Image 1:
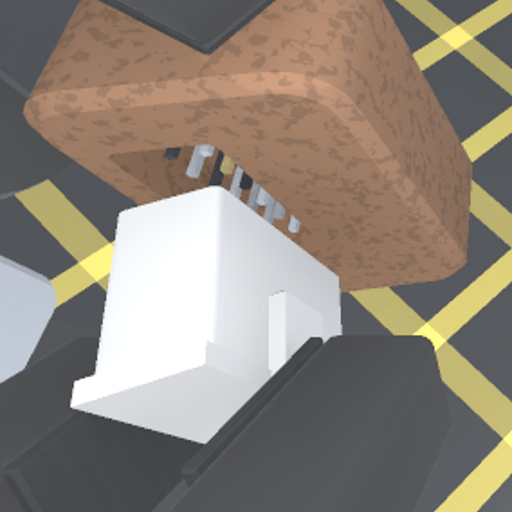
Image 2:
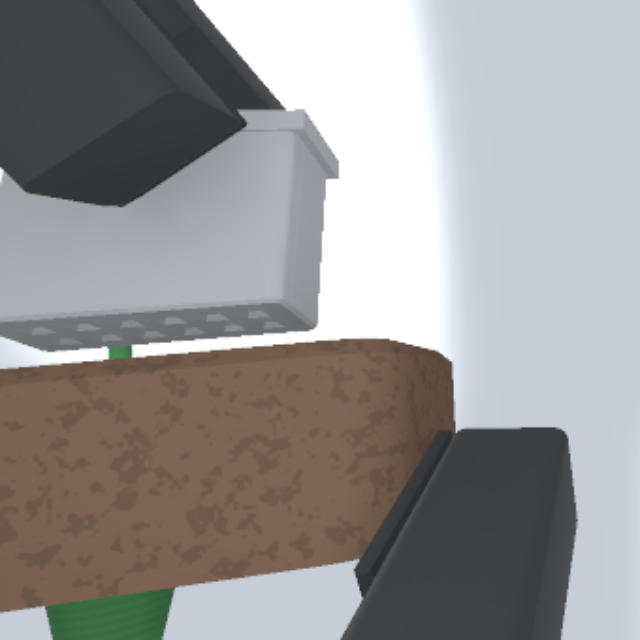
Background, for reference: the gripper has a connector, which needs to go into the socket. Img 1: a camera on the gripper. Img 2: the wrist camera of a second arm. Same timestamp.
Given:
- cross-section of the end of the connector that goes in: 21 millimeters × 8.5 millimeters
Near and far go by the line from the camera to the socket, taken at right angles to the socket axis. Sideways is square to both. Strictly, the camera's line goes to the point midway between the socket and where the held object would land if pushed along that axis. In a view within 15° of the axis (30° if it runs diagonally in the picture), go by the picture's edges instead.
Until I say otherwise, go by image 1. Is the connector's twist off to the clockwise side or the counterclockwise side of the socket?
counterclockwise
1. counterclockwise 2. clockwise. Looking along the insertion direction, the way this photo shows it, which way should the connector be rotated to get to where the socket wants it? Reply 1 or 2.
2
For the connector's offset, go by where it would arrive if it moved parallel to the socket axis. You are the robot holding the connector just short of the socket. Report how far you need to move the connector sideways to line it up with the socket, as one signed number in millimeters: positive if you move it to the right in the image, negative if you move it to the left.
-1.6 mm
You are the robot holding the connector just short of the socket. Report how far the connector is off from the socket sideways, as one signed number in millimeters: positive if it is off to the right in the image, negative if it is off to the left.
+1.6 mm
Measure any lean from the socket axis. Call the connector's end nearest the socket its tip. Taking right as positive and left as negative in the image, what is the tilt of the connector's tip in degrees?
-8.8°
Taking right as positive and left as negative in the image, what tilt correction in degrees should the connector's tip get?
8.8°
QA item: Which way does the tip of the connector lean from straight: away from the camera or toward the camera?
The tip leans 6.9° away from the camera.
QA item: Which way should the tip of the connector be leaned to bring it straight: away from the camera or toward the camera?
The tip should be leaned 6.9° toward the camera.
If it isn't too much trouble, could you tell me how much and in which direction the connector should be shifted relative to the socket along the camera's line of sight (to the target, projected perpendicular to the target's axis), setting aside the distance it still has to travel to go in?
2.1 mm toward the camera
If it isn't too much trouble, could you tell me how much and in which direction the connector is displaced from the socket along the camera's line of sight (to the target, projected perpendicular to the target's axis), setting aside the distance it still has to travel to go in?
2.1 mm away from the camera
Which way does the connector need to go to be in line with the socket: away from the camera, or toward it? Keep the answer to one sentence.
It needs to go toward the camera.
